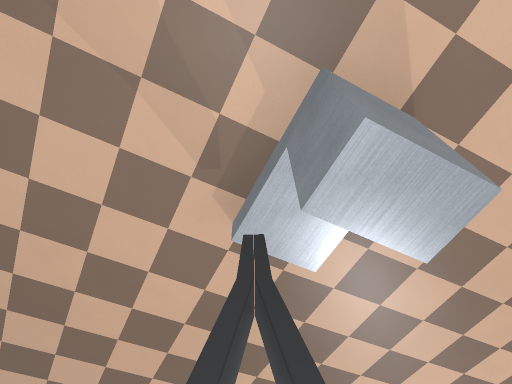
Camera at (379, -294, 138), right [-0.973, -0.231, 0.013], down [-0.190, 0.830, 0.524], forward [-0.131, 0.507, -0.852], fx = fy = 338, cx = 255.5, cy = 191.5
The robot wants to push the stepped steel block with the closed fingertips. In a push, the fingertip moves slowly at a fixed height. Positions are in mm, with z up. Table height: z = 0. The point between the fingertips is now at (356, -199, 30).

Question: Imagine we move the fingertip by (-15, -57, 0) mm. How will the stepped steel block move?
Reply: It slides, and turns clockwise by about 35° (seen from above).

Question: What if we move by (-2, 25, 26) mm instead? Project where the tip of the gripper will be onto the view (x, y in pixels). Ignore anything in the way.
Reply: (245, 344)
